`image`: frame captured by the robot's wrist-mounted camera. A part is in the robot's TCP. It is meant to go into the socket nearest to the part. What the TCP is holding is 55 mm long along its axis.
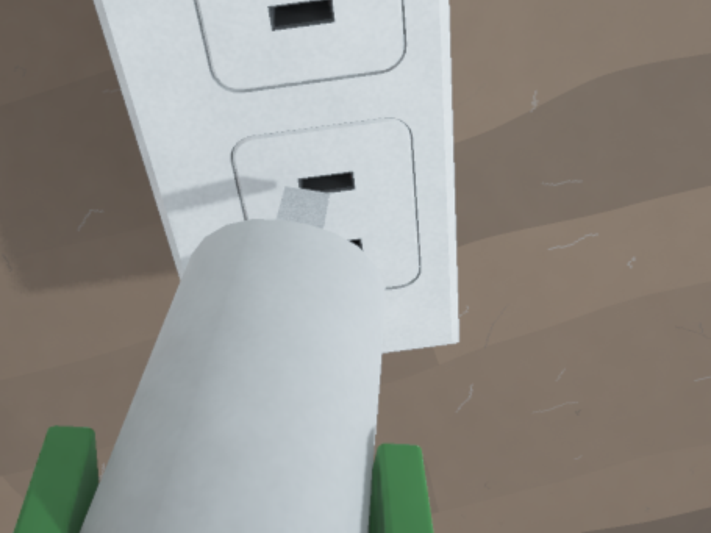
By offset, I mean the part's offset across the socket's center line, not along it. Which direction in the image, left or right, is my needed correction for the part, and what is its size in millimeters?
Right, 4 mm
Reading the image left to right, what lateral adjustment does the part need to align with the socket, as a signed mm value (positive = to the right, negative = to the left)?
+4 mm
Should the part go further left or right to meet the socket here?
right
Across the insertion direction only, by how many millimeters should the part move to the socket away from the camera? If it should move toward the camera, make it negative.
+3 mm
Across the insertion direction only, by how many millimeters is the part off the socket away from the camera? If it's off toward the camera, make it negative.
-3 mm
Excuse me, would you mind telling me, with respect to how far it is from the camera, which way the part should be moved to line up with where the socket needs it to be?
Farther from the camera
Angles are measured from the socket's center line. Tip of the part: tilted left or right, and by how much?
Right by 10.6°
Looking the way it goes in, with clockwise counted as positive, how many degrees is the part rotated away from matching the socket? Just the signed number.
+13.7
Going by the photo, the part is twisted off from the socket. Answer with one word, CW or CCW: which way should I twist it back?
CCW
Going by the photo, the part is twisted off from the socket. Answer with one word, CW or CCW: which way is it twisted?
CW
